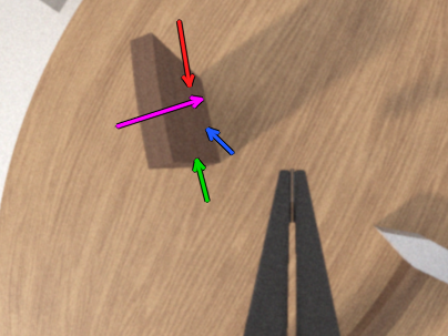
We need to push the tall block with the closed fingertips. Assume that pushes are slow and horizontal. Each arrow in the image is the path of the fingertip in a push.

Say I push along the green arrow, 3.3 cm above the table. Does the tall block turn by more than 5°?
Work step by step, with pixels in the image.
The push goes from [207, 200] to [196, 160].
In the image, it goes mostly up.
The center of mass is at [181, 112]. Projected to the push's height, it's at [186, 115].
The push's line passes through the center of mass.
Pushing up, through the center of mass, slides it with almost no turn.
Answer: No.
